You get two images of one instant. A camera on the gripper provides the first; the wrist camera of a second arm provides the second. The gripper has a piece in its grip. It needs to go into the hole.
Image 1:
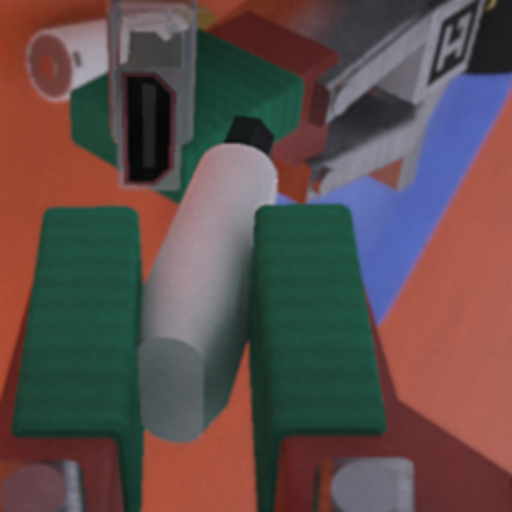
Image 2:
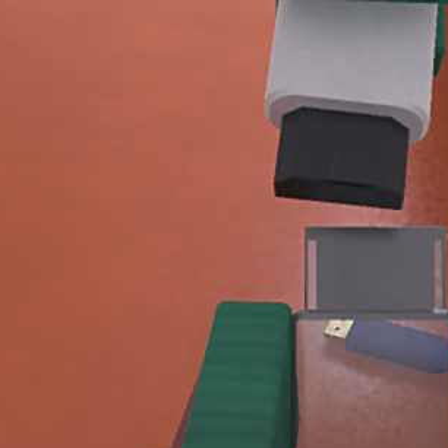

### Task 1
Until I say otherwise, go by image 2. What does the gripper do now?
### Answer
Swing the piece's back end 5 deg left and 14 deg to the near side, pivoting on its tip. Roll it 2 deg clockwise, as seen from its back end. Shift the piece 4.1 mm right and 12.0 mm to the far side. Then guide it straight in.
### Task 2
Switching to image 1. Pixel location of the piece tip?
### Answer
(253, 170)
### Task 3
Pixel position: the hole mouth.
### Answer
(148, 131)
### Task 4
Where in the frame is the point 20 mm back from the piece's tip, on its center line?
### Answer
(214, 276)
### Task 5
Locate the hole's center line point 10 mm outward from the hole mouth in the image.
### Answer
(146, 188)
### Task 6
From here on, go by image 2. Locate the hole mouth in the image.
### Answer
(375, 233)
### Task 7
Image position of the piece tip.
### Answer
(338, 194)
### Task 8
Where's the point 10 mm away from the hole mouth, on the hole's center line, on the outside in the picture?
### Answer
(375, 153)
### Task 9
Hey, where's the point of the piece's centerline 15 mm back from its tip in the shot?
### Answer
(351, 77)
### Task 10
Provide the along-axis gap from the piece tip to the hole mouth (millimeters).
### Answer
1.3
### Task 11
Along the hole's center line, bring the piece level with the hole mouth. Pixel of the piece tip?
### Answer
(338, 206)
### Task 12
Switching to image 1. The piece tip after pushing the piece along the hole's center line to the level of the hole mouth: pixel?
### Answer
(253, 163)
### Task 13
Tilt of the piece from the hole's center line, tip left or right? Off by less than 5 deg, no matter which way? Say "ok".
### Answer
right
